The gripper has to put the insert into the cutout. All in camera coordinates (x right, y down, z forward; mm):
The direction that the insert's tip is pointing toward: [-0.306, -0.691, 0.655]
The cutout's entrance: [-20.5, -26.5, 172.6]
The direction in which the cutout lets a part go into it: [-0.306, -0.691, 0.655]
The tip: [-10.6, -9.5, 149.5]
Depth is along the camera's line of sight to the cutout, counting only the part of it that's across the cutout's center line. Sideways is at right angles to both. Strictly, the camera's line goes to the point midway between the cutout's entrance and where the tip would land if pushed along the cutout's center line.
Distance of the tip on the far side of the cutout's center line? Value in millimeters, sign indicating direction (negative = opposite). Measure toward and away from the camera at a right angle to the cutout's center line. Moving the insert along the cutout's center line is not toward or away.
-4.9
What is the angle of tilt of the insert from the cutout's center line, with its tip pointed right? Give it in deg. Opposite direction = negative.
0.0
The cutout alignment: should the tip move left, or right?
left
